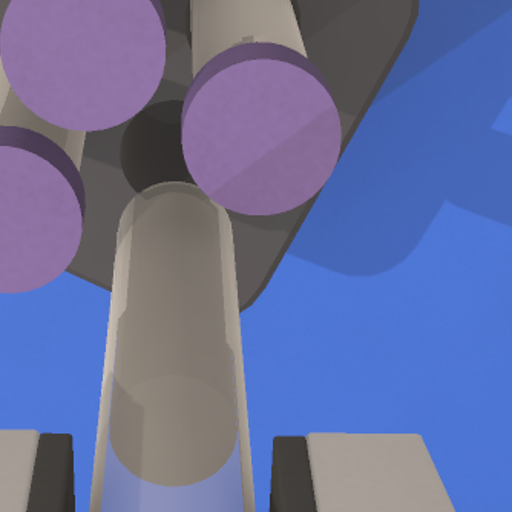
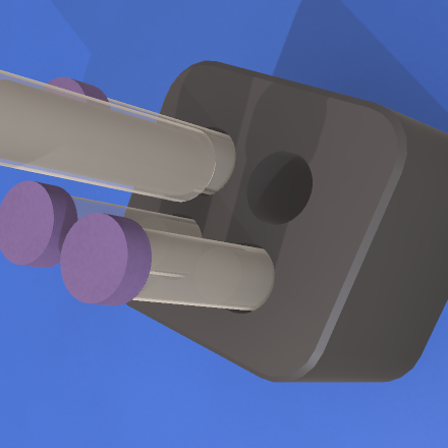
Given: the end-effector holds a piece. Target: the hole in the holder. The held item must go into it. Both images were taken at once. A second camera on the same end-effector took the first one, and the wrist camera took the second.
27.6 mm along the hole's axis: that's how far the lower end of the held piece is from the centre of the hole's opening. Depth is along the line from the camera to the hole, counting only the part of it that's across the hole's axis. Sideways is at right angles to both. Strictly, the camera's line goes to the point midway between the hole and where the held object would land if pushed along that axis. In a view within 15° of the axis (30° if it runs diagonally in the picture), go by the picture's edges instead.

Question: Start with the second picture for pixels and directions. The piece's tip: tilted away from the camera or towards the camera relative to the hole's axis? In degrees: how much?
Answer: 0°

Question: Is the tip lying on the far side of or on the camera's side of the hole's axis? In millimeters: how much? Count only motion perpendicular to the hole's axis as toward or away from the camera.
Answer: Far side, 1 mm

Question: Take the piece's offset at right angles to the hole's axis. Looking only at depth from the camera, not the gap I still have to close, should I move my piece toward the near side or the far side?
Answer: Toward the near side.

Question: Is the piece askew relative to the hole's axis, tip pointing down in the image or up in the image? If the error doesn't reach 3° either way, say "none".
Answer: none

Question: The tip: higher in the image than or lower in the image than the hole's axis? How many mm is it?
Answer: 0 mm
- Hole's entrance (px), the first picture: (175, 155)
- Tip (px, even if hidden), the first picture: (175, 233)
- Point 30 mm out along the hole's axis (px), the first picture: (174, 247)
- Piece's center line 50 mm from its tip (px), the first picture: (172, 474)
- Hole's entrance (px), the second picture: (278, 188)
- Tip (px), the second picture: (187, 165)
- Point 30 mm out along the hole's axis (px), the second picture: (182, 163)
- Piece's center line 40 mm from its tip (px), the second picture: (16, 122)
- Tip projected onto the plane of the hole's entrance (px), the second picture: (275, 188)
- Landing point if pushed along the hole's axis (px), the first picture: (175, 150)

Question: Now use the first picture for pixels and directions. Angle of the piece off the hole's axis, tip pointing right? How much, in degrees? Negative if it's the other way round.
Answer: 0
